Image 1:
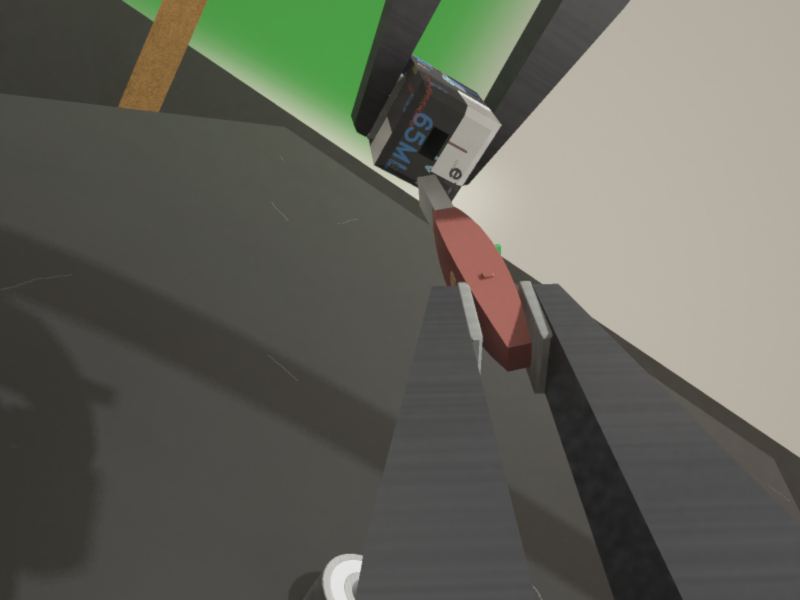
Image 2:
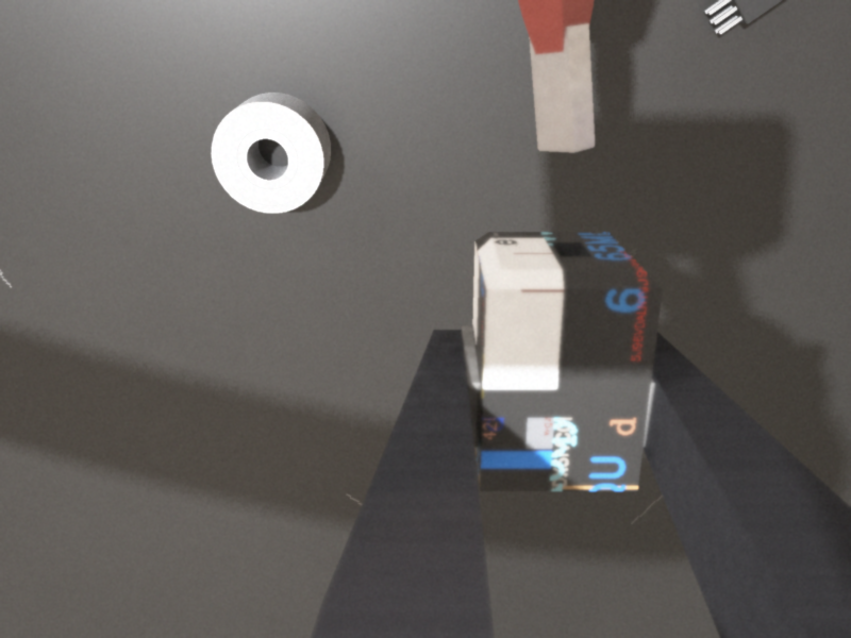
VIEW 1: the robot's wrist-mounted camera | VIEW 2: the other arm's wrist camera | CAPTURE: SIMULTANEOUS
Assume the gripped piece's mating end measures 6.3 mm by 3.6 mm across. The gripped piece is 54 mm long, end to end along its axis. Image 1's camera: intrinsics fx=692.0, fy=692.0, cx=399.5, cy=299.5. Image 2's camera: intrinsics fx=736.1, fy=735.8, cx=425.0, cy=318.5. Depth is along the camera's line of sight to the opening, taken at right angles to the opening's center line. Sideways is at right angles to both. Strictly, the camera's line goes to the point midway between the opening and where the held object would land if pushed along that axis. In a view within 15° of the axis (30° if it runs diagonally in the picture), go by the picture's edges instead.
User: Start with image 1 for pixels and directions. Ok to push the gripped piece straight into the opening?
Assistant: No. Tilt the gripped piece's tail end 4° left and 6° towards the camera, pivoting on its tip. Roll it 36° clockwise, as seen from its tail end. Shift the gripped piece 4.7 mm right and 4.1 mm towards the camera. Then slide it straight in.

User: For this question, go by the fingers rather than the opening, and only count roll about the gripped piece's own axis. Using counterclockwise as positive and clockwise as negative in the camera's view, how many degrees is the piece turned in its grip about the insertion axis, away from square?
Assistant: +5°

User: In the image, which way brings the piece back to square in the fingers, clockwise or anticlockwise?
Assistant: clockwise
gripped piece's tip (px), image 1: [426, 189]
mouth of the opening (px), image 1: [433, 143]
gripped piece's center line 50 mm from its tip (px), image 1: [511, 342]
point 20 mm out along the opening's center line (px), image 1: [448, 178]
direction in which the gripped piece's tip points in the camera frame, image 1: [-0.21, -0.56, 0.80]
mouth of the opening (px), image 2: [571, 249]
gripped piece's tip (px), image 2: [566, 149]
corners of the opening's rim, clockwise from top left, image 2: [551, 242], [581, 242], [592, 257], [560, 257]
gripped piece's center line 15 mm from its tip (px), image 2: [557, 22]
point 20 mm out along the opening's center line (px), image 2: [583, 80]
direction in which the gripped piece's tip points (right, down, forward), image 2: [0.13, 0.93, 0.35]
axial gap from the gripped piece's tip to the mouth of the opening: 11.4 mm
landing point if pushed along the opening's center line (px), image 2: [560, 236]
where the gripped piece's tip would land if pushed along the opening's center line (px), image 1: [419, 169]

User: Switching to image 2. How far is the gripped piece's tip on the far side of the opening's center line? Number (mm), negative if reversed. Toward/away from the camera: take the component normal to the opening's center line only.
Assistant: 6.1
